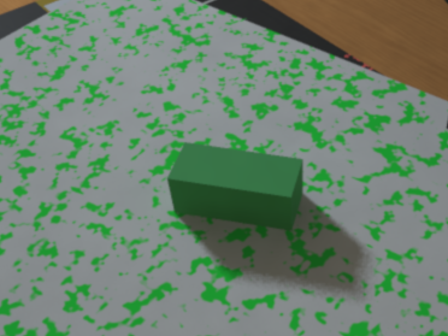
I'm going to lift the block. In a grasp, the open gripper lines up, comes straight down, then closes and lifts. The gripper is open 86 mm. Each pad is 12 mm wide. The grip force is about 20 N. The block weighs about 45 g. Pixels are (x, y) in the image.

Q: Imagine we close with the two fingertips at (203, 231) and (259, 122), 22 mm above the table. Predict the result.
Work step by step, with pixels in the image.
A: Way in: clear.
The fingers overlap it by 4 mm from their tips.
Width at the pads: 29 mm
Once gripped, the pads press on it head-on.
Weight: about 45 g
Center of mass: (237, 186), 2 mm horizontally from the middle of where it's gripped
The pads can hold that.
Answer: It's held firmly, and lifts cleanly.
